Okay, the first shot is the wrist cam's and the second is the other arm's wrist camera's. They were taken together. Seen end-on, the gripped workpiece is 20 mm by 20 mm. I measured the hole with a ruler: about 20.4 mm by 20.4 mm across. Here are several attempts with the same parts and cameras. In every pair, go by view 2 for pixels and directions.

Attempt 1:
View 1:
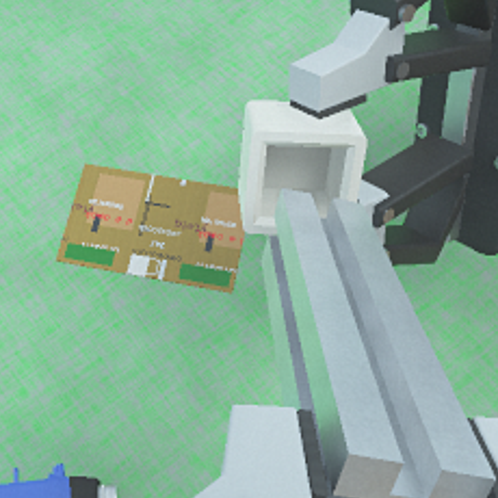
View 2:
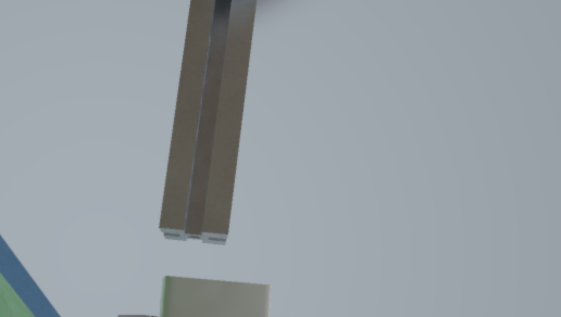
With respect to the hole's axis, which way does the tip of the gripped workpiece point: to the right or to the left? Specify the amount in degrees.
Left, 3 degrees
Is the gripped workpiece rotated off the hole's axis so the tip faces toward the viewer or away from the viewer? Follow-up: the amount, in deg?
Toward, 1 degree
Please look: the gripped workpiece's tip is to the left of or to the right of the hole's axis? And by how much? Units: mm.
Left, 6.0 mm
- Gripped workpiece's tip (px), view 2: (193, 236)

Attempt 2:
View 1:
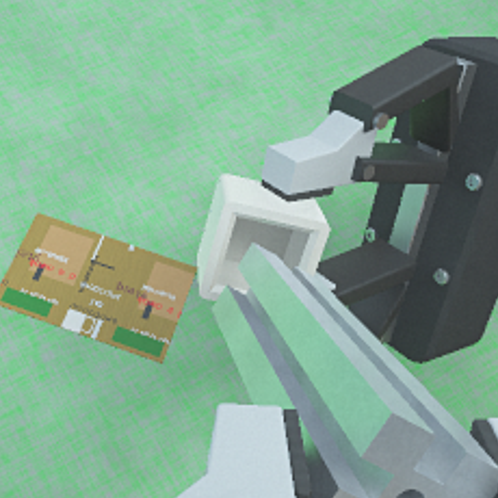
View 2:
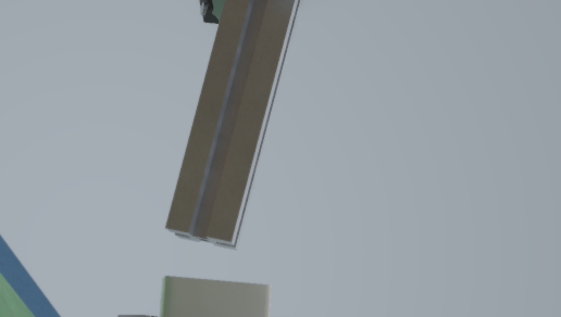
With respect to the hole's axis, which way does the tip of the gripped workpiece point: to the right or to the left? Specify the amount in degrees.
Left, 10 degrees
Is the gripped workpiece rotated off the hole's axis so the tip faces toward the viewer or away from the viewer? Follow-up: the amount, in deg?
Away, 2 degrees
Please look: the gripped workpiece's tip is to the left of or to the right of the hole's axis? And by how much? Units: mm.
Left, 3.2 mm
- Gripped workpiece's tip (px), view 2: (202, 239)

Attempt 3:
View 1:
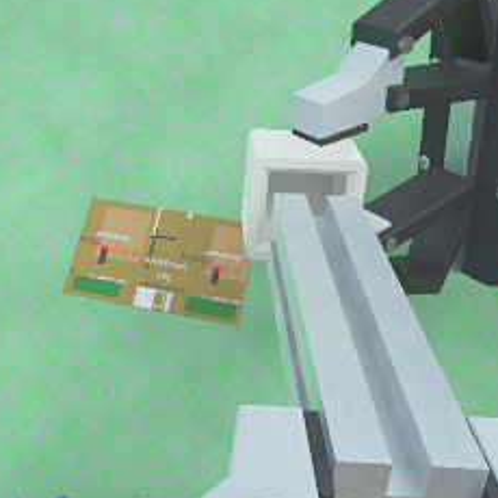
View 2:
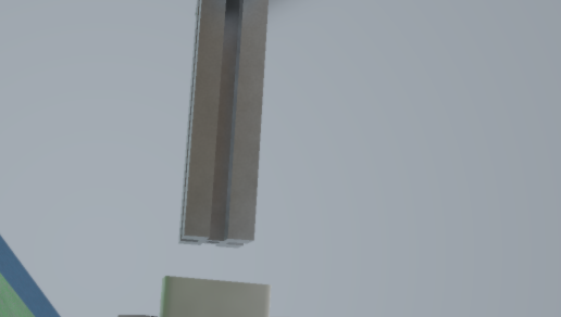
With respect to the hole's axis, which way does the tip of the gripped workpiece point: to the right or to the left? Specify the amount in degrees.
0 degrees
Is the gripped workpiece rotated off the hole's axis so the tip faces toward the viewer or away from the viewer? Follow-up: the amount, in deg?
0 degrees
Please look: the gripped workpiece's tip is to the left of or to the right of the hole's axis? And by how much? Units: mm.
0.0 mm
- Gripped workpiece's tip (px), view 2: (212, 242)

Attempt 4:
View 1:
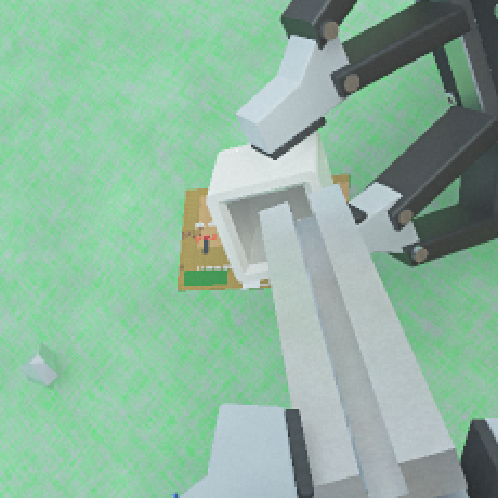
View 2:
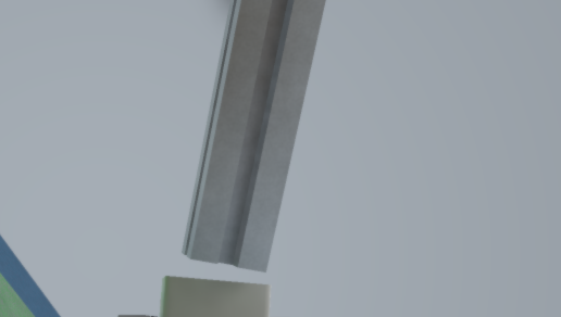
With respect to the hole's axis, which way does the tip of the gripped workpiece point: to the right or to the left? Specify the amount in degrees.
Left, 7 degrees
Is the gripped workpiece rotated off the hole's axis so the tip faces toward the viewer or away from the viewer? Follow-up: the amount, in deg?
Away, 9 degrees
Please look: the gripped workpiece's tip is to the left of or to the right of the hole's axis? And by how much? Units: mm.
Right, 2.4 mm
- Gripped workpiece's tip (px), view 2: (219, 261)

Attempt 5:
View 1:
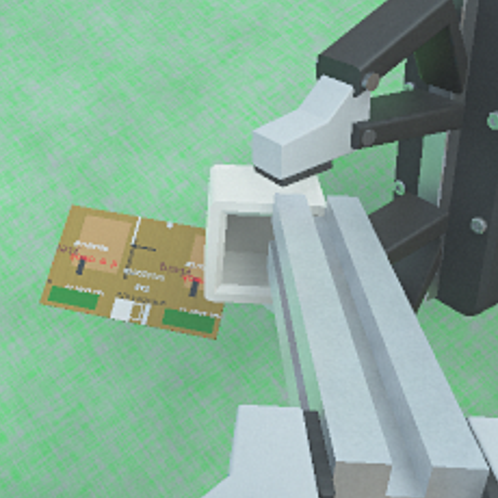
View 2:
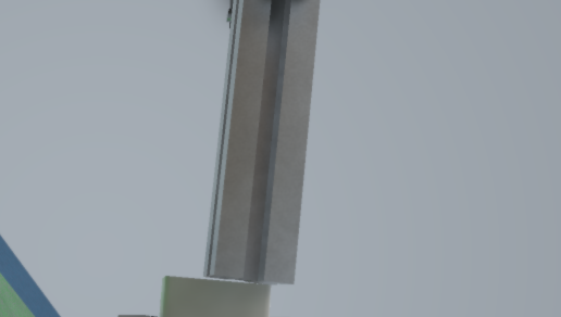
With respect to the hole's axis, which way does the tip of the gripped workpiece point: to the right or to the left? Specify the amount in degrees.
Left, 2 degrees
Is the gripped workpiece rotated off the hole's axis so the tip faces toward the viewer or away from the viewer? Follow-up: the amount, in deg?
0 degrees
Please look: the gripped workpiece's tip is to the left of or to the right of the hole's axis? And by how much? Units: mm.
Right, 9.5 mm
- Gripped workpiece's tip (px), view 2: (243, 280)

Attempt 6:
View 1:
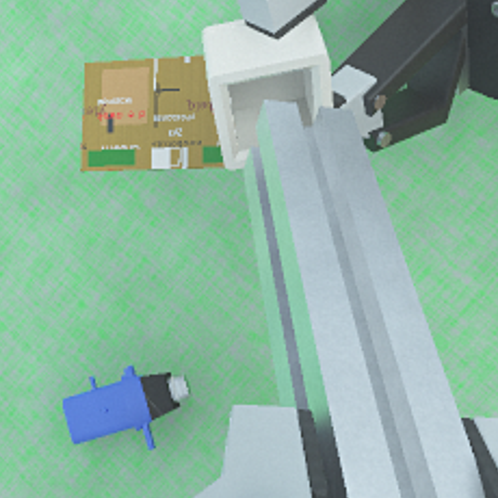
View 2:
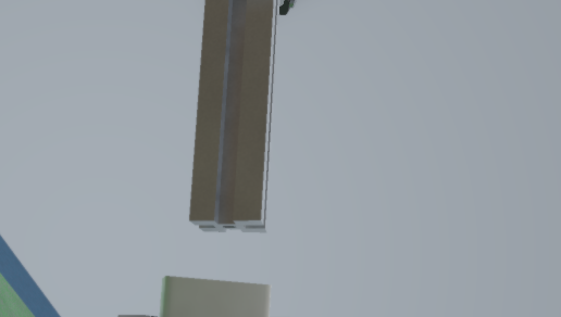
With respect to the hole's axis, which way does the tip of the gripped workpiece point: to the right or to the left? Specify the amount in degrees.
0 degrees
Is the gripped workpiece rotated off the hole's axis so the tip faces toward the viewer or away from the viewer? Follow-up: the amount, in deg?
0 degrees
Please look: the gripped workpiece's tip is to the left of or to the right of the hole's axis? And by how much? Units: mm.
Right, 4.6 mm
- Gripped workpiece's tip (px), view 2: (229, 226)
